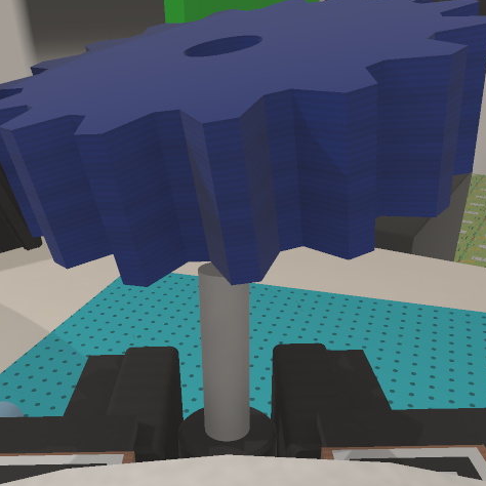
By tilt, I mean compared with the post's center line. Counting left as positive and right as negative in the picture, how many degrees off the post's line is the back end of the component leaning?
8°

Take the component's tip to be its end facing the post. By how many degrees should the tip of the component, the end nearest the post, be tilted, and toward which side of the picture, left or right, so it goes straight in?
8° to the left

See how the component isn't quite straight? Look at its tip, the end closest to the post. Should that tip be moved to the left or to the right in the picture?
Left

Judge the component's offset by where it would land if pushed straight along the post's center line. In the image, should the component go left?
Yes

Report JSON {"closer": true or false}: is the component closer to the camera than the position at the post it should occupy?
{"closer": true}

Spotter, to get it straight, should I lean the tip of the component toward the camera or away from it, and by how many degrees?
Toward the camera, 14°

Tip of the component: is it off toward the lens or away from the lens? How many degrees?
Away from the lens, 14°

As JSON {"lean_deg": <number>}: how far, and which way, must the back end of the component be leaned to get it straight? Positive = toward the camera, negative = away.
{"lean_deg": -14}
